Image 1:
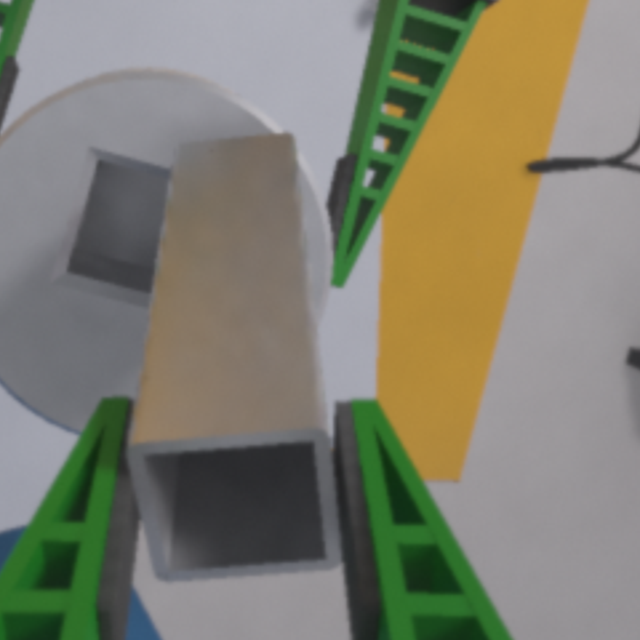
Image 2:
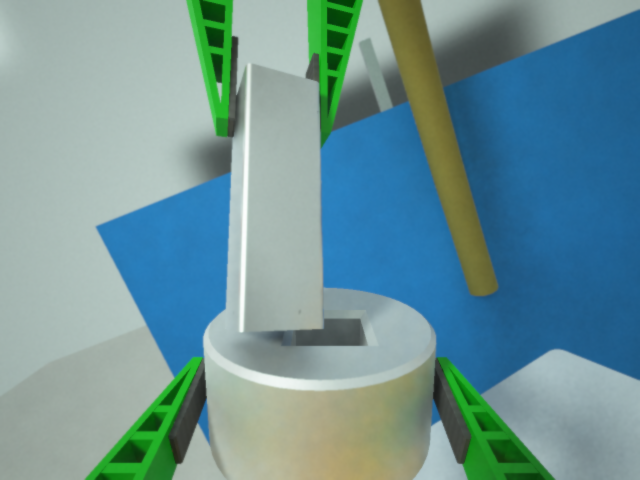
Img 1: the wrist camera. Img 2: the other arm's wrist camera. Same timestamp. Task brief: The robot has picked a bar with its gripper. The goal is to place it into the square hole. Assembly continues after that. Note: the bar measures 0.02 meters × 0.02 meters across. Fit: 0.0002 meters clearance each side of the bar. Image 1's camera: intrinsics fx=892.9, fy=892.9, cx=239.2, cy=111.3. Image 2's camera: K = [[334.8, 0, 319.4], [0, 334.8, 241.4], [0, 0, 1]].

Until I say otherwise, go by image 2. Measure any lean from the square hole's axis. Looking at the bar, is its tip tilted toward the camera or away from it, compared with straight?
toward
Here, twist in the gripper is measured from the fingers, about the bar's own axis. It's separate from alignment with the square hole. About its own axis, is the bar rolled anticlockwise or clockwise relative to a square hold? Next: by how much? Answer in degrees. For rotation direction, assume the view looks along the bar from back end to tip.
anticlockwise, 7°
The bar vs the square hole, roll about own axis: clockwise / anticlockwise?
anticlockwise
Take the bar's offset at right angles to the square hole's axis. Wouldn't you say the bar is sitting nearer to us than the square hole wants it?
Yes
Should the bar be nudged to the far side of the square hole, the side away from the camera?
Yes
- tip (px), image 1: (240, 190)
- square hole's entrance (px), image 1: (138, 233)
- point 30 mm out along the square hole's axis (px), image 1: (132, 278)
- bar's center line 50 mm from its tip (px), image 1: (238, 407)
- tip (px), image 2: (272, 328)
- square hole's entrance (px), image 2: (328, 325)
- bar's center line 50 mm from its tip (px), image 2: (274, 141)
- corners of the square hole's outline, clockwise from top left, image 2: (295, 312), (360, 312), (369, 342), (289, 342)
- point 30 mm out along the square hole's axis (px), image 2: (329, 220)
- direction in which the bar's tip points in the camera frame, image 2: [0.02, 0.98, -0.21]
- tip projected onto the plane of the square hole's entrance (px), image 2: (272, 346)
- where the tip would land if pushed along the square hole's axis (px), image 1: (238, 186)
